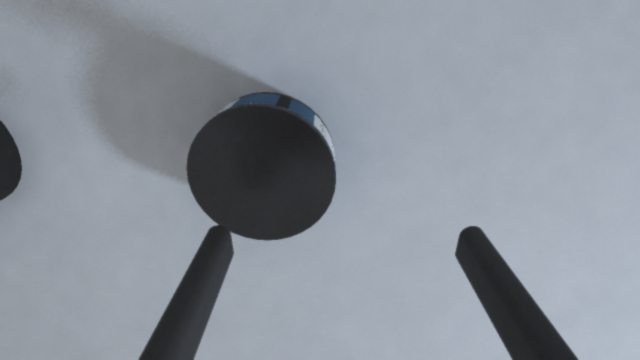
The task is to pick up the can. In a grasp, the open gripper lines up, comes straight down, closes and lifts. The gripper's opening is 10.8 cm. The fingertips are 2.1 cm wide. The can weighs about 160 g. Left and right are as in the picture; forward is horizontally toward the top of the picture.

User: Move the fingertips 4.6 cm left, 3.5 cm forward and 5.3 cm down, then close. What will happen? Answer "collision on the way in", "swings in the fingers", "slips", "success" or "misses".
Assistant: success
